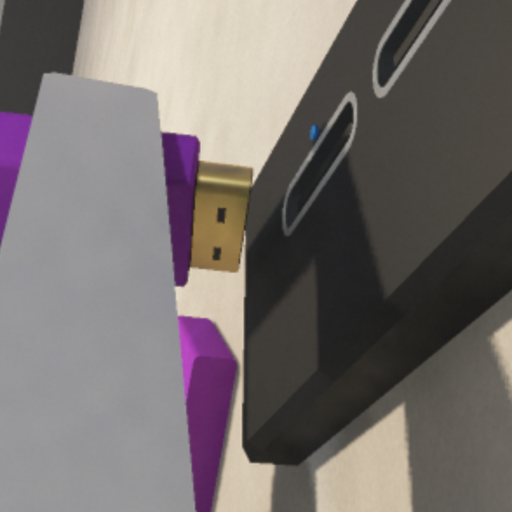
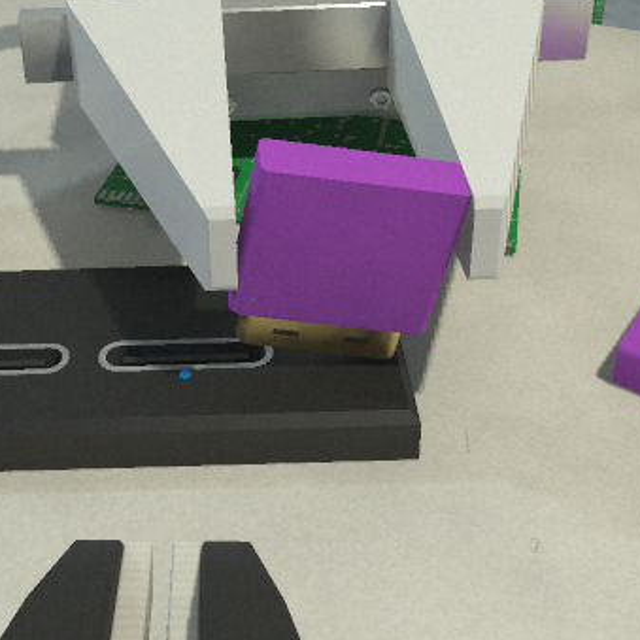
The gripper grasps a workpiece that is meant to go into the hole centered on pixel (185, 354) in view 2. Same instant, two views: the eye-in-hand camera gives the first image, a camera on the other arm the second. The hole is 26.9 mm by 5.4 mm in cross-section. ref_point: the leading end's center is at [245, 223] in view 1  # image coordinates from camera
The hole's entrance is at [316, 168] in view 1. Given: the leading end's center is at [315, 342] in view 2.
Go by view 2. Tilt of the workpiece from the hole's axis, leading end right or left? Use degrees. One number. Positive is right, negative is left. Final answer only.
-11.3

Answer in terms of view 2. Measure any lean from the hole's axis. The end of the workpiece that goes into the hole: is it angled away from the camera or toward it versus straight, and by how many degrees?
Away from the camera, 4.7°

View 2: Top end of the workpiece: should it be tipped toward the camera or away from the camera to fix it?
away

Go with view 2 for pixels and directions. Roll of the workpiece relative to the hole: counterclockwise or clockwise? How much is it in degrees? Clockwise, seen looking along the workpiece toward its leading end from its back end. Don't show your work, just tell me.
0.8° counterclockwise

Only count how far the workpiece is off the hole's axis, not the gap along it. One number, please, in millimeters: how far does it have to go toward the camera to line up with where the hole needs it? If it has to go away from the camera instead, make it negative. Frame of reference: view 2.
-2.0 mm

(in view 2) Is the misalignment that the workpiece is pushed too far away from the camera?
No
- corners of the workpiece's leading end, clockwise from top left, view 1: [254, 161], [251, 192], [237, 277], [240, 250]
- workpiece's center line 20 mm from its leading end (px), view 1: [108, 207]
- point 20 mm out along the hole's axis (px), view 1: [163, 144]
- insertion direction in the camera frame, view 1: [0.95, 0.16, 0.26]
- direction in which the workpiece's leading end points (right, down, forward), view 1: [0.99, 0.12, 0.06]
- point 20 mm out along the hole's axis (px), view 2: [179, 255]
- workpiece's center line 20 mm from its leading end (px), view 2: [341, 248]
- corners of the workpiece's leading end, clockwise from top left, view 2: [236, 323], [390, 340], [394, 361], [237, 344]
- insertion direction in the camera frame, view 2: [0.04, 0.89, 0.46]
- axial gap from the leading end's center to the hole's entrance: 3.6 mm
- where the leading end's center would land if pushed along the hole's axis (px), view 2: [314, 359]
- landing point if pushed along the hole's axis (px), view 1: [269, 226]
